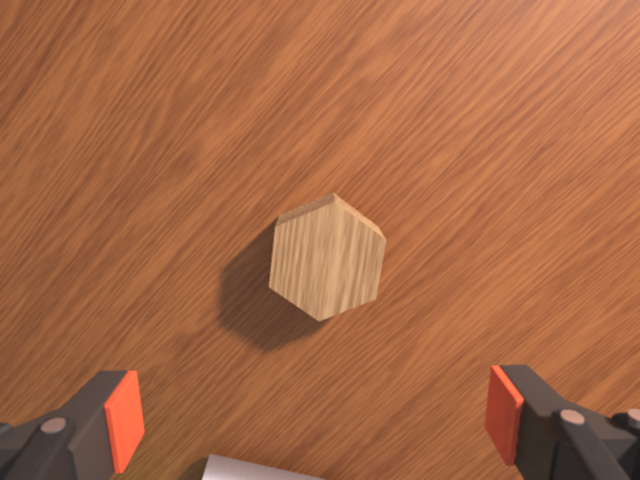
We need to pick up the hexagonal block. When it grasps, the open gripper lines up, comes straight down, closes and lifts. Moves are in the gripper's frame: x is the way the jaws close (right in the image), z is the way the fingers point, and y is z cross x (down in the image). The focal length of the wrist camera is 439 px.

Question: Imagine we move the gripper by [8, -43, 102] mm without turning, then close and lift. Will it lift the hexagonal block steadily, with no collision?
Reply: No
